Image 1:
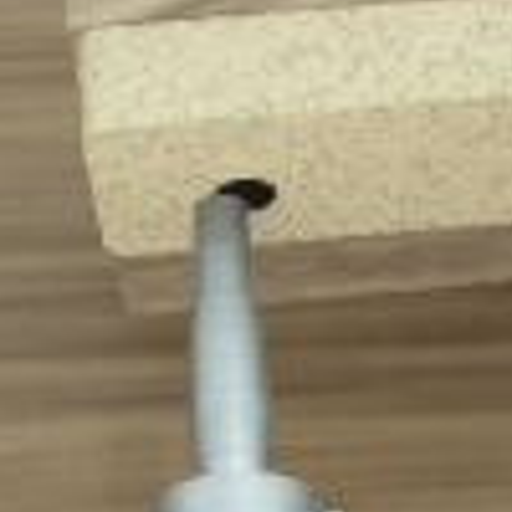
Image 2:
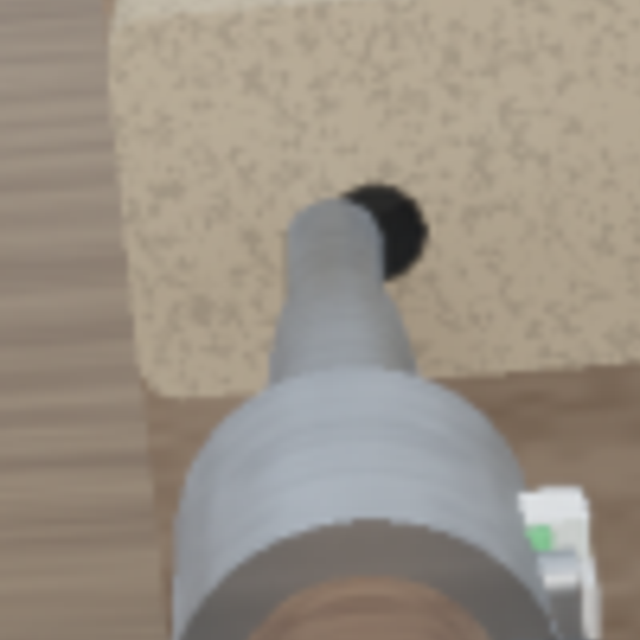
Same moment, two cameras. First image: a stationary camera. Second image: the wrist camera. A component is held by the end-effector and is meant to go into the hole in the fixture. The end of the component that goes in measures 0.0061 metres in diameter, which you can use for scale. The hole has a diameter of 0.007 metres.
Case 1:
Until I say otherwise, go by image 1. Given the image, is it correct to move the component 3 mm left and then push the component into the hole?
No. That move goes the wrong way. Move the component 3 mm right. Then slide it straight in.

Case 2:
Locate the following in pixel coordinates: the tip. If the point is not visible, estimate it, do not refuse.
(220, 207)

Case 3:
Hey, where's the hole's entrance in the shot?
(245, 195)

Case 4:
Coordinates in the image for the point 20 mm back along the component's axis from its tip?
(228, 372)

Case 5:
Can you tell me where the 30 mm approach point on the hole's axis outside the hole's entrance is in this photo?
(258, 443)

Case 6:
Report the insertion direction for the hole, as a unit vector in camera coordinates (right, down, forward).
[-0.10, -0.82, 0.56]

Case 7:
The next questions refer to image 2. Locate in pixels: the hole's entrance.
(374, 233)

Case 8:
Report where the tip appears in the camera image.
(332, 241)

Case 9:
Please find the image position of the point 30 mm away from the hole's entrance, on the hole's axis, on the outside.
(399, 452)

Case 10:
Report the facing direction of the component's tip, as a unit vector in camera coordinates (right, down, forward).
[-0.04, -0.28, 0.96]

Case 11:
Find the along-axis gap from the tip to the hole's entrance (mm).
1

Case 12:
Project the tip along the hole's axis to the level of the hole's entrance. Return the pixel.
(331, 233)

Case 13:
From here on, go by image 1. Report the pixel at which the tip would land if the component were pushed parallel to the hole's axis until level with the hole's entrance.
(219, 196)
